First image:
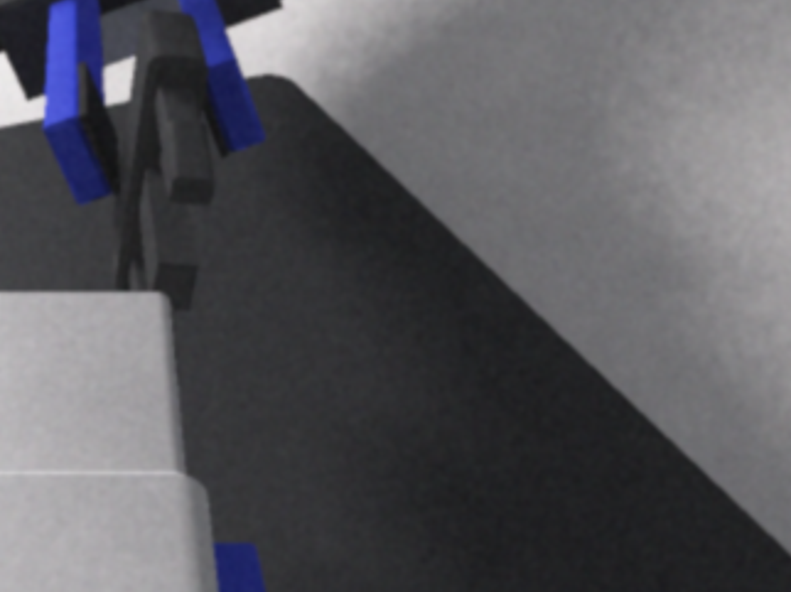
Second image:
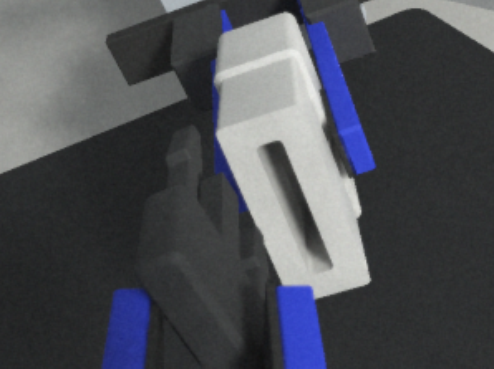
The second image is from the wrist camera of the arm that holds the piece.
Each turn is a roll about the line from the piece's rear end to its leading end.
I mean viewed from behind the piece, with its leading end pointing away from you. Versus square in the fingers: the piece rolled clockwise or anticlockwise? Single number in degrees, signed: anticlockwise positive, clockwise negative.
28

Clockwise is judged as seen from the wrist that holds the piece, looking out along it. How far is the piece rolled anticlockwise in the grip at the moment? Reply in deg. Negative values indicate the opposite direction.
28

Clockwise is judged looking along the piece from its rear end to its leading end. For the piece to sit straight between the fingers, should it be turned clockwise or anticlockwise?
clockwise
